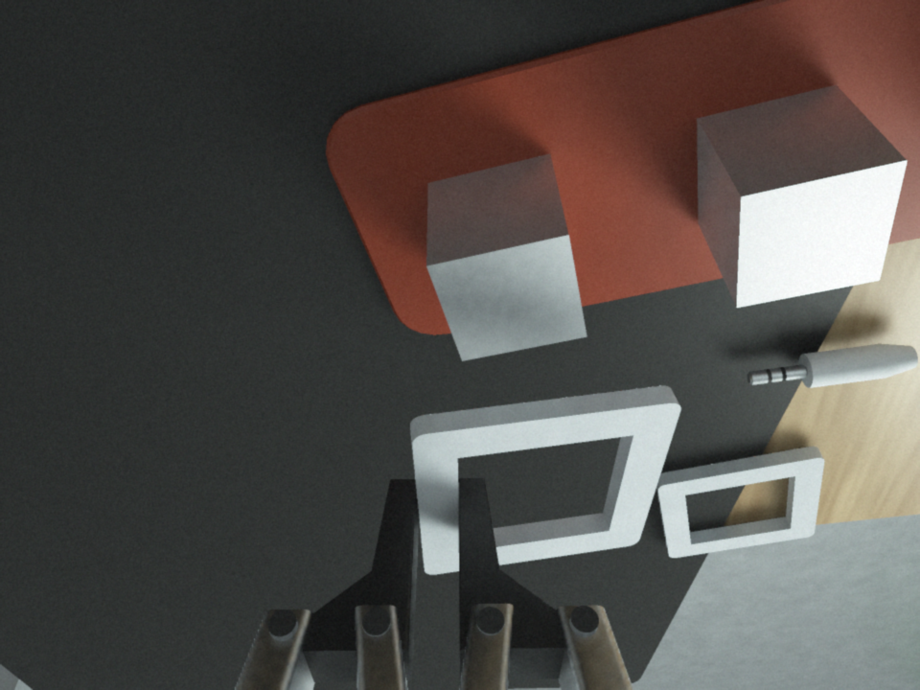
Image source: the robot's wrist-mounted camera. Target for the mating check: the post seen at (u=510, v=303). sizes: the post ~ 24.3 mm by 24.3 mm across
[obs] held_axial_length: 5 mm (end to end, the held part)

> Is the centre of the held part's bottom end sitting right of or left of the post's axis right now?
right
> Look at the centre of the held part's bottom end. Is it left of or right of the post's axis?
right
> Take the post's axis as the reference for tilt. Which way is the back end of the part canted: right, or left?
It's canted right.
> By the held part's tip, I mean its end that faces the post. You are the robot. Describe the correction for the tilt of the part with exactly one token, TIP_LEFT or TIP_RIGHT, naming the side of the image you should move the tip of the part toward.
TIP_RIGHT
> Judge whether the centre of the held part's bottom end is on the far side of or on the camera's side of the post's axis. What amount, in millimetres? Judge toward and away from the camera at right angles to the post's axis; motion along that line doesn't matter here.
far side, 36.2 mm
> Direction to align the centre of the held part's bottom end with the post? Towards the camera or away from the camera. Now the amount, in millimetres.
towards, 36.2 mm
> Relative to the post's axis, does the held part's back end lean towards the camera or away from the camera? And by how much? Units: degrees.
towards, 1°
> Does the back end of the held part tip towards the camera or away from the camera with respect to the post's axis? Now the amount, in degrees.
towards, 1°
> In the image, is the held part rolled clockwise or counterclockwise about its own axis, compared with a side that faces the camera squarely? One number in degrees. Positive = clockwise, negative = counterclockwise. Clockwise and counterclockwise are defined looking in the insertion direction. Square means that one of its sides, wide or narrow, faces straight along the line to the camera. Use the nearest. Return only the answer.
13
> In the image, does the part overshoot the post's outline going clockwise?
Yes.
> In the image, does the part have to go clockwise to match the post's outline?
No.
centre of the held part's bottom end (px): (535, 479)
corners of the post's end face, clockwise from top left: (426, 266), (568, 234), (587, 336), (462, 361)
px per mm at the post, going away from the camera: 4.2
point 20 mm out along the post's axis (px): (520, 387)
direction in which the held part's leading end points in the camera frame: [-0.15, -0.68, 0.72]
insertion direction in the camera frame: [-0.02, -0.71, 0.71]
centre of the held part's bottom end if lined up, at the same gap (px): (517, 357)
